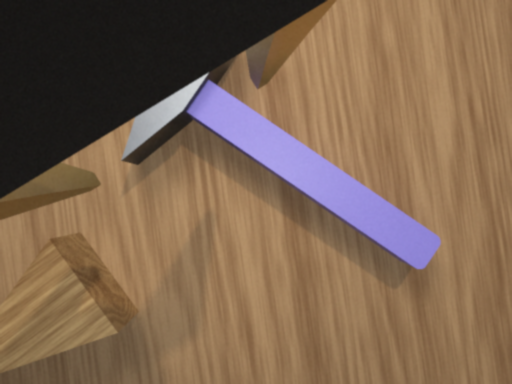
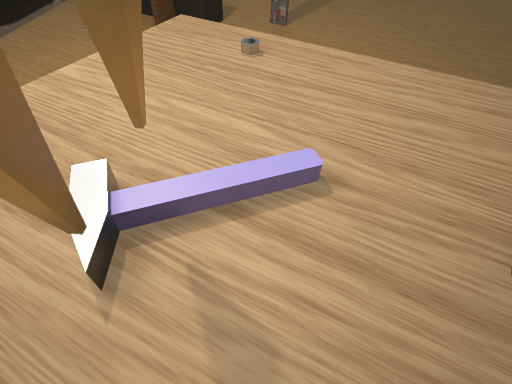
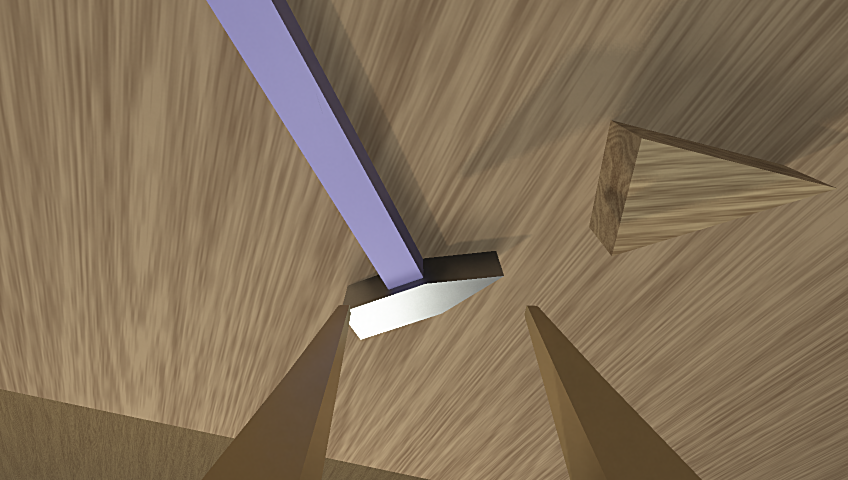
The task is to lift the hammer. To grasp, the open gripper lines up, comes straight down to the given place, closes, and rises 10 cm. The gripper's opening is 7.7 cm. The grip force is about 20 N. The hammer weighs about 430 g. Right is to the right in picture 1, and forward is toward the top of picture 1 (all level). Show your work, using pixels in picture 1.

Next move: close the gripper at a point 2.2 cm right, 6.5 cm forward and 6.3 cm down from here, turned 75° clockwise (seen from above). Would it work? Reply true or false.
Open fingertips: (192, 7) and (282, 91)
Their height above the table: 0.6 cm
Way in: clear.
The fingers overlap it by 2.0 cm from their tips.
Width at the pads: 2.4 cm
Once gripped, the pads press on it head-on.
Weight: about 430 g
Center of mass: (198, 92), 4.0 cm horizontally from the middle of where it's gripped
The pads can hold that.
Answer: true
